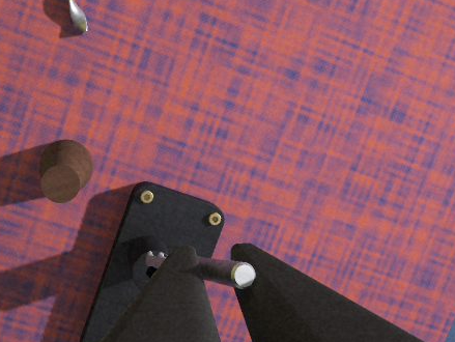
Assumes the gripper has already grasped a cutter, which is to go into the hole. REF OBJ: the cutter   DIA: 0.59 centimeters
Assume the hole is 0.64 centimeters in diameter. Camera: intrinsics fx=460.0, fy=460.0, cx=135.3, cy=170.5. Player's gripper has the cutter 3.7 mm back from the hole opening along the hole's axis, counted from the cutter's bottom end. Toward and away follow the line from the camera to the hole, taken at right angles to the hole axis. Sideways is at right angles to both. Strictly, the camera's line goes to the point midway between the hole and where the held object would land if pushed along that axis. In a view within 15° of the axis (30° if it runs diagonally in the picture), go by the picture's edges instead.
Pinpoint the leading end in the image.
[149, 258]
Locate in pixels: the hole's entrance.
[154, 272]
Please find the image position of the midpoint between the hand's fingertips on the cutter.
[212, 263]
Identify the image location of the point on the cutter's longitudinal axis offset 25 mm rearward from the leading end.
[168, 262]
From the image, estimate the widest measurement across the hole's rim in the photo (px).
16
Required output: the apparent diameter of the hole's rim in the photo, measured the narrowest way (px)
15
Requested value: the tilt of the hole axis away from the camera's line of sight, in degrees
22
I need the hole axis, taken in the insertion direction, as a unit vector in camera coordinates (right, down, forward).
[-0.11, -0.14, 0.98]
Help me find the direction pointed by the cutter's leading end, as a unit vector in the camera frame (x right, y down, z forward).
[-0.23, 0.14, 0.96]
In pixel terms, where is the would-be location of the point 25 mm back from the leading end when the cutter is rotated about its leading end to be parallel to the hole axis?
[159, 283]
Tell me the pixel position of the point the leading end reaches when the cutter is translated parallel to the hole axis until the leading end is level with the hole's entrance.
[148, 255]
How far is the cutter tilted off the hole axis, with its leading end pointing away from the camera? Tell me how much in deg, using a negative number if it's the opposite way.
+12
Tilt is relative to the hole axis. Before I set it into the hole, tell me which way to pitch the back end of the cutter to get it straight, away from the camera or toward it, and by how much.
Away from the camera by 12°
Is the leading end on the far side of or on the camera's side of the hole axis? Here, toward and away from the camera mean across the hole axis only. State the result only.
Camera's side
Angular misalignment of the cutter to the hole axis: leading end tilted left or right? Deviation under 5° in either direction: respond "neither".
Left
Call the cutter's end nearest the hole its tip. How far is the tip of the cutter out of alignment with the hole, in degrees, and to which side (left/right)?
13 degrees, left
